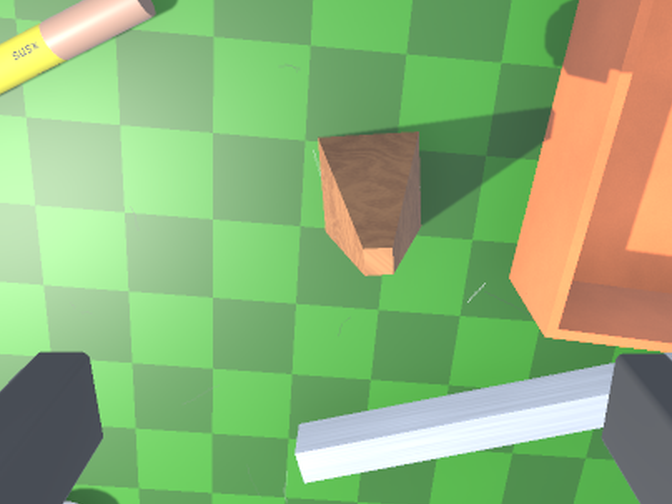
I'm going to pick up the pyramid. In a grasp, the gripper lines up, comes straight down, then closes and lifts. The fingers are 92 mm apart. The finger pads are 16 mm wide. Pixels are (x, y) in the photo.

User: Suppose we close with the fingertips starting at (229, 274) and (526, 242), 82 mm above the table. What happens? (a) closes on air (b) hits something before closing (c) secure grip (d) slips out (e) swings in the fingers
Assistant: c
